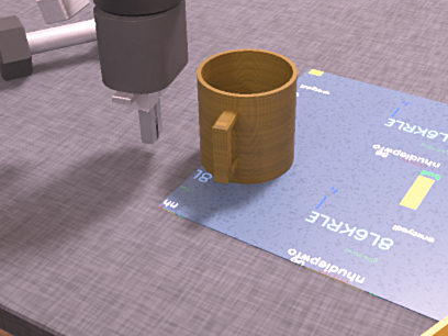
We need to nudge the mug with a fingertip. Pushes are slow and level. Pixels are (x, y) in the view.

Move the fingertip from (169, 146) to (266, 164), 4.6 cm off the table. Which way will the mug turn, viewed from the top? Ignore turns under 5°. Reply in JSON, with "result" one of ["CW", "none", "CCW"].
{"result": "CCW"}
